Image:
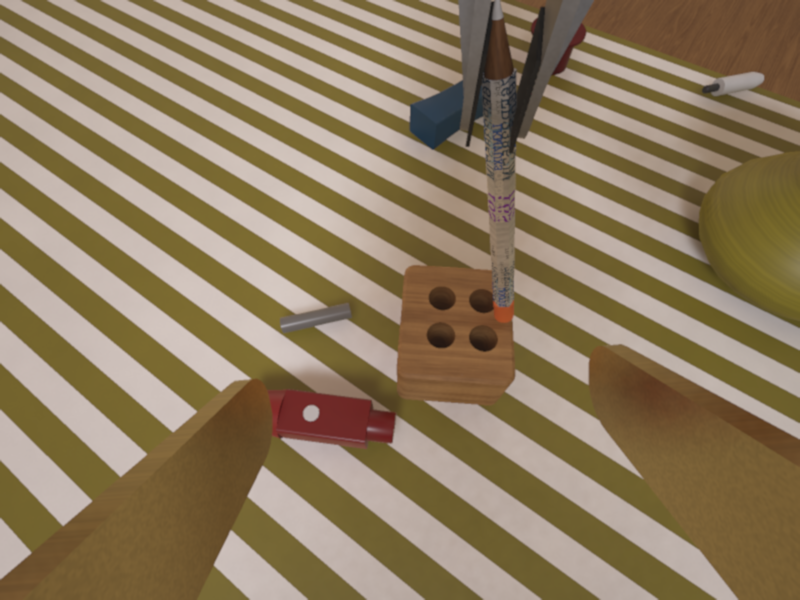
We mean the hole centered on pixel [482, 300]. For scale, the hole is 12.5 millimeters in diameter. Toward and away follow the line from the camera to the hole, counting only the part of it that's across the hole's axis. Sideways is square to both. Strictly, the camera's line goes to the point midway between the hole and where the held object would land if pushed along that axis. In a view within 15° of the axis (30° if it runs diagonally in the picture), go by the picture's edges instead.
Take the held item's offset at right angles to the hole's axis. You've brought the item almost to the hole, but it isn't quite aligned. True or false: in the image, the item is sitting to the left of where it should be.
False

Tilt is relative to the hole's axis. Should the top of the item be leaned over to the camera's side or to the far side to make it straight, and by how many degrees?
To the camera's side, 3 degrees.

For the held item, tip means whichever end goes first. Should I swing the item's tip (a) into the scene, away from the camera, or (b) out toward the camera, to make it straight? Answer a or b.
a

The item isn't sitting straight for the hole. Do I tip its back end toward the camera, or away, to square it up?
Toward

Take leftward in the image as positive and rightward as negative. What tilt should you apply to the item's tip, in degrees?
15°

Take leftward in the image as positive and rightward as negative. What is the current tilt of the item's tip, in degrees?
-15°

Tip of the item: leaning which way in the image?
Right

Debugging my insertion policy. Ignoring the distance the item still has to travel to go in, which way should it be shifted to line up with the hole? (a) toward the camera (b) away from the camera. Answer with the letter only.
b
